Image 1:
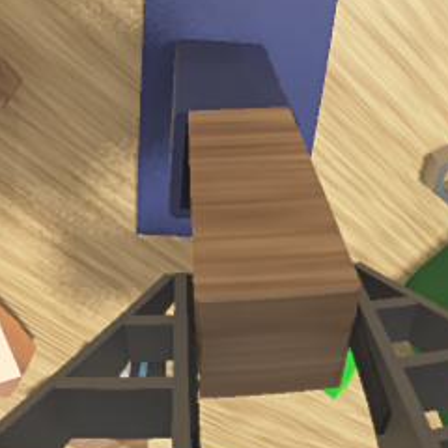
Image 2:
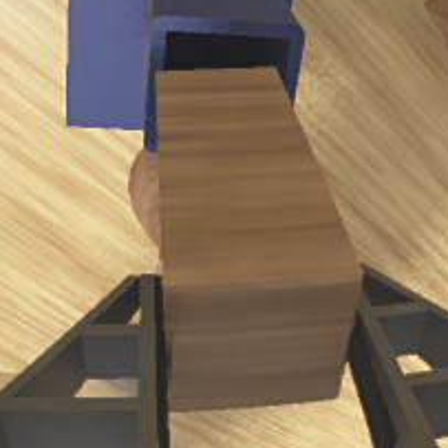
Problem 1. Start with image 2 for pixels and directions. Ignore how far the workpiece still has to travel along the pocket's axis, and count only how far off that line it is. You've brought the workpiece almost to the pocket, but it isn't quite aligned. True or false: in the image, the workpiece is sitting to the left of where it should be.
True
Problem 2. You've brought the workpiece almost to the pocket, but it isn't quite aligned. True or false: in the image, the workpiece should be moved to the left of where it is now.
False
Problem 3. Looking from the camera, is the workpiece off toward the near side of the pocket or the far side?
Far side
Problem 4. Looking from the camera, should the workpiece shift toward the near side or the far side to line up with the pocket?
Near side
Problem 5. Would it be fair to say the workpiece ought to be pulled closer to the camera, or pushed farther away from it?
pulled
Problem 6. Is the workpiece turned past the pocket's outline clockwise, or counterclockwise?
counterclockwise
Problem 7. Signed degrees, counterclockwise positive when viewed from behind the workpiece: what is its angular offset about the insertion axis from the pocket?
+6
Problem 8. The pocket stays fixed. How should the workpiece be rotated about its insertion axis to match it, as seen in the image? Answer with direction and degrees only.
clockwise 6 degrees
